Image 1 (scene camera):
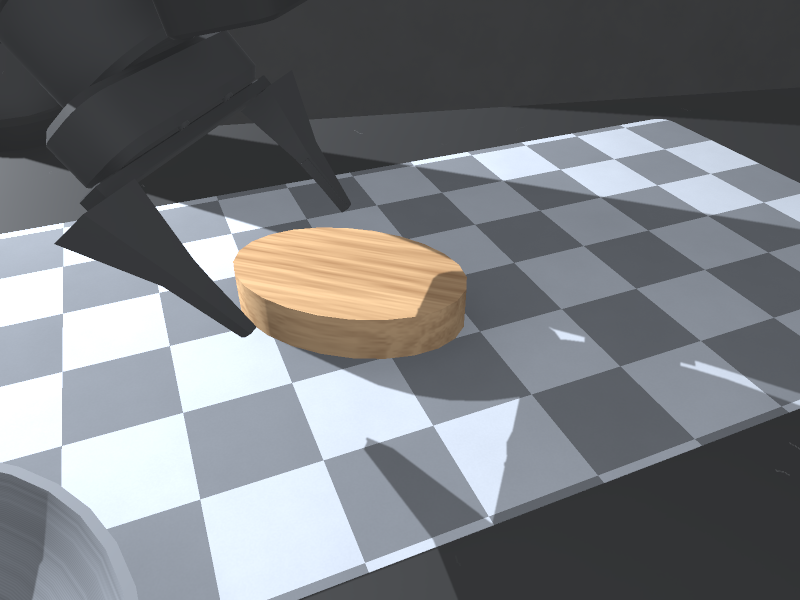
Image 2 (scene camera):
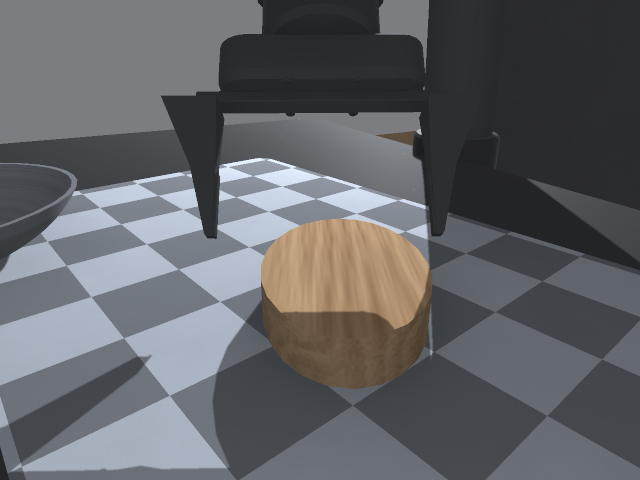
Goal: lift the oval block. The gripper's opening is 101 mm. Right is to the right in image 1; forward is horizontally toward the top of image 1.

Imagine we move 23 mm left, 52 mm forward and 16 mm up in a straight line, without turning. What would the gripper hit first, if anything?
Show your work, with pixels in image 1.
Path of the gripper's tip: [305, 262] to [268, 179]
Height above the table: 27 mm to 42 mm
Nothing is in the way.
Answer: Nothing
